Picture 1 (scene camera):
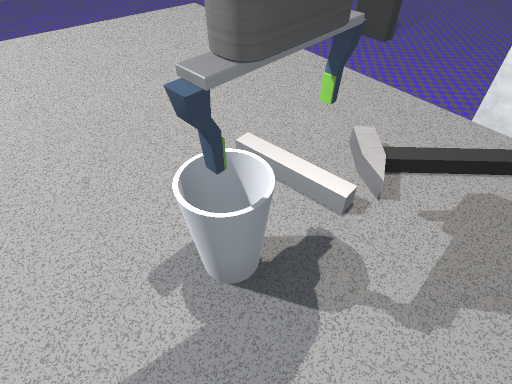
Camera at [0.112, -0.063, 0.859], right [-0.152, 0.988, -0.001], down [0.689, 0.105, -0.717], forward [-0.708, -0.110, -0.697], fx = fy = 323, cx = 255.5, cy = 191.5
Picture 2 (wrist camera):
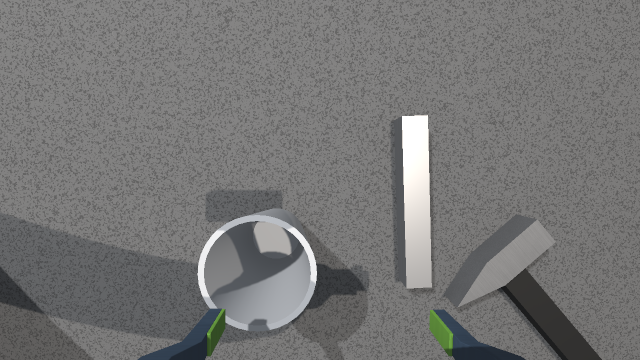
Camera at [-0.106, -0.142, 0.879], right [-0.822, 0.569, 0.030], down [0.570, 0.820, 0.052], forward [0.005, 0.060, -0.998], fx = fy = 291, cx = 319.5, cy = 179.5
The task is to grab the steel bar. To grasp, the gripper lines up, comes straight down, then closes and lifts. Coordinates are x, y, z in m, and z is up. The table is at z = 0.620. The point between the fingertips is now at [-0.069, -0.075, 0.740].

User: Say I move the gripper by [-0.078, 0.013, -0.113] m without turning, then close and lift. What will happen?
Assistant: It's held firmly, and lifts cleanly.
